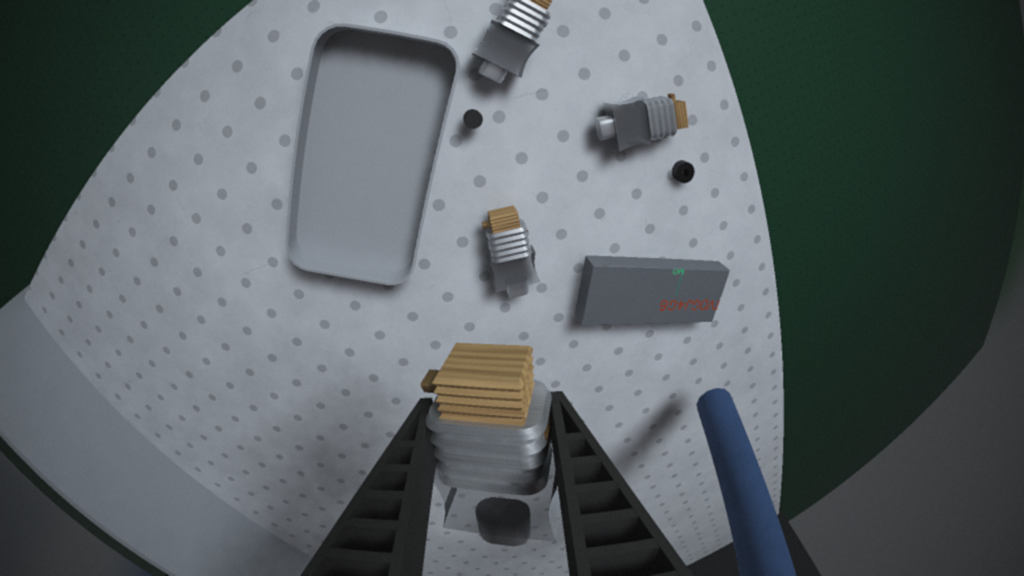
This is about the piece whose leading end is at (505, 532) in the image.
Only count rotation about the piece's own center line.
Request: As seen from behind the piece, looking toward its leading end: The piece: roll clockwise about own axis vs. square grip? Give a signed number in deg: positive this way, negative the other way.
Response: 12
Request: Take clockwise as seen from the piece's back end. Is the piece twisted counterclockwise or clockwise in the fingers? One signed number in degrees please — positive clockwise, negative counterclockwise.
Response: 12
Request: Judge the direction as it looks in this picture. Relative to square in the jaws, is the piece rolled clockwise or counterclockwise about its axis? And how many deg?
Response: Clockwise, 12°
